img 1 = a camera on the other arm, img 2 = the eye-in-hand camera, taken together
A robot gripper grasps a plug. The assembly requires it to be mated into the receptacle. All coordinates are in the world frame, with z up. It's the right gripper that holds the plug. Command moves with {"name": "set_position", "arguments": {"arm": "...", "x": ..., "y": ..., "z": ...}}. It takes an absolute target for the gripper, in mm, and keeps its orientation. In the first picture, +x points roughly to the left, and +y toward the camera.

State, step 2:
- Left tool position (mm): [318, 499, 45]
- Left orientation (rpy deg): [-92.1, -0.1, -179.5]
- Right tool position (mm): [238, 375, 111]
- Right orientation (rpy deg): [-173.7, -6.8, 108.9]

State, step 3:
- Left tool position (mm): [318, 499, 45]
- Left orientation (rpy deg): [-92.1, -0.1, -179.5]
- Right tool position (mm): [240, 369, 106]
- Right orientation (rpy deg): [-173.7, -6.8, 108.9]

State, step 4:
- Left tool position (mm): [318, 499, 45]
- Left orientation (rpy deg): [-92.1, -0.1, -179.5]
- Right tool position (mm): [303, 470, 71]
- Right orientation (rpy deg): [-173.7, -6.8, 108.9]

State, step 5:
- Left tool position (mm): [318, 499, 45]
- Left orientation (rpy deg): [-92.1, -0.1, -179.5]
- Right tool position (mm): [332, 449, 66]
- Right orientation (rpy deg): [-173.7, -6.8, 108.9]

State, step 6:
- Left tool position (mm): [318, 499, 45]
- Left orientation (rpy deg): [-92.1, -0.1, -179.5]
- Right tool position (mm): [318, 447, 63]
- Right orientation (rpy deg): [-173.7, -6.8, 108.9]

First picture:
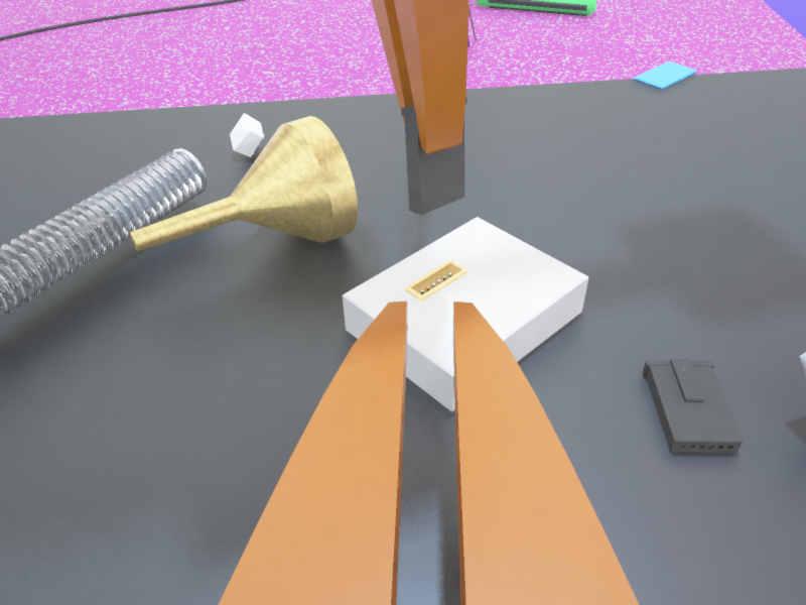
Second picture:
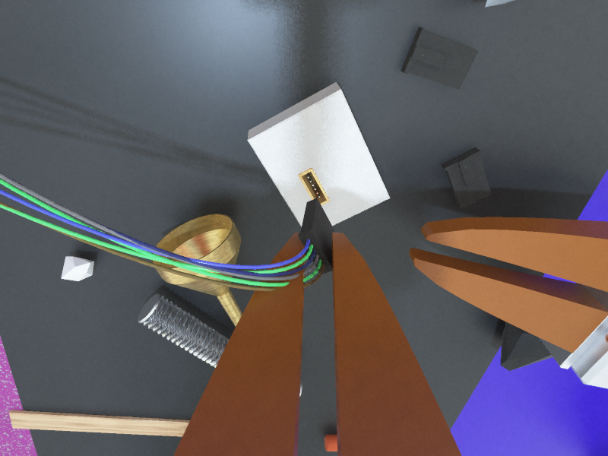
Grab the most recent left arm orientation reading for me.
[-92.1, -0.1, -179.5]
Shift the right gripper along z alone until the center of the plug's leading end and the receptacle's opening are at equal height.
{"name": "set_position", "arguments": {"arm": "right", "x": 318, "y": 447, "z": 35}}
